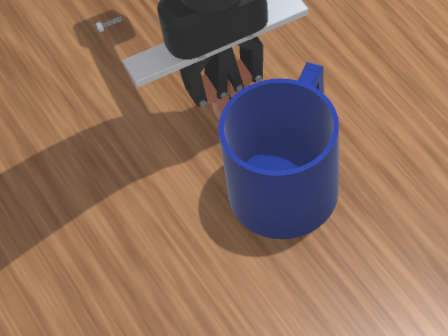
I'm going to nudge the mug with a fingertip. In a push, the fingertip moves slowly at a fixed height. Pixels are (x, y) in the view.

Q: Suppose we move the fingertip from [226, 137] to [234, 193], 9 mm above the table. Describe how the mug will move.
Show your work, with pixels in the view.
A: In the view, it goes mostly down.
The center of mass is at [285, 157]. Projected to the push's height, it's at [286, 177].
The push's line passes left of the center of mass.
Pushing down, left of the center of mass, turns it counterclockwise.
Answer: It slides, and turns counterclockwise by about 25° (seen from above).
